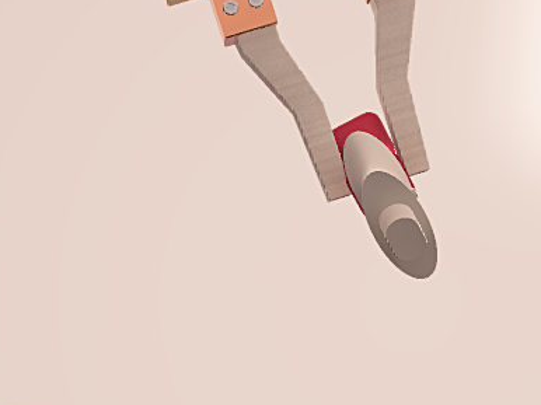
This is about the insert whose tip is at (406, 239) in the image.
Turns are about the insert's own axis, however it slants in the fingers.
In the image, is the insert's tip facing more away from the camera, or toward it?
toward

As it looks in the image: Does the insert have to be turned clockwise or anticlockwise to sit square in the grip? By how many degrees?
12.9° clockwise

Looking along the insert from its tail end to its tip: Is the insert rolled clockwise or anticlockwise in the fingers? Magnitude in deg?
12.9° clockwise
